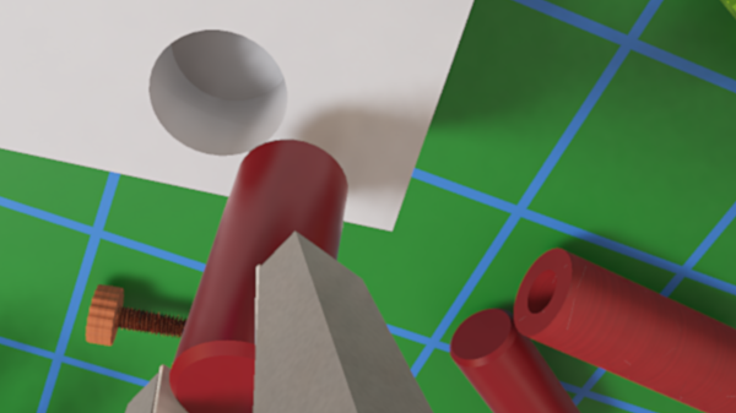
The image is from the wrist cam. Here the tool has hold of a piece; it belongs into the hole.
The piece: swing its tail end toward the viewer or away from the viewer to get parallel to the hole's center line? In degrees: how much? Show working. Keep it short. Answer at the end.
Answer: If it were straight, the piece would be seen about 32° from end-on
It's seen about 38° from end-on
Its tail end leans 38 - 32 = 6° away from the viewer, so its tip points toward the viewer
Answer: toward, 6°
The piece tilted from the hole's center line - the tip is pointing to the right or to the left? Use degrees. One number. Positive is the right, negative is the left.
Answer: 4
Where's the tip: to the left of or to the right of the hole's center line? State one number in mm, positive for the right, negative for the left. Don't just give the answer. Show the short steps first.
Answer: Tip at (293, 181), hole at (218, 95)
Gap along the axis ≈ 9.3 mm
Pushed straight in, it lands at (296, 153)
Its miss has a component of 87.2 px to the right
Scale that way ≈ 5.93 px/mm
Offset = 87.2 / 5.93 = 14.7 mm
Answer: 14.7
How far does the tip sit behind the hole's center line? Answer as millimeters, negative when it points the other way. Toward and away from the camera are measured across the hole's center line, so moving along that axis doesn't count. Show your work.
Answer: Tip at (293, 181), hole at (218, 95)
Gap along the axis ≈ 9.3 mm
Pushed straight in, it lands at (296, 153)
Its miss has a component of 41.5 px away from the viewer
Scale that way ≈ 5.21 px/mm
Offset = 41.5 / 5.21 = 8.0 mm
Answer: 8.0
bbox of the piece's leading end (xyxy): [245, 141, 341, 218]
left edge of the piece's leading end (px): (246, 170)
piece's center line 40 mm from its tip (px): (246, 368)
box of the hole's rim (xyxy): [148, 29, 287, 155]
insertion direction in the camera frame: [0.04, -0.57, 0.82]
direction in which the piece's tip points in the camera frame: [0.13, -0.63, 0.76]
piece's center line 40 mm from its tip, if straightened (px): (275, 350)
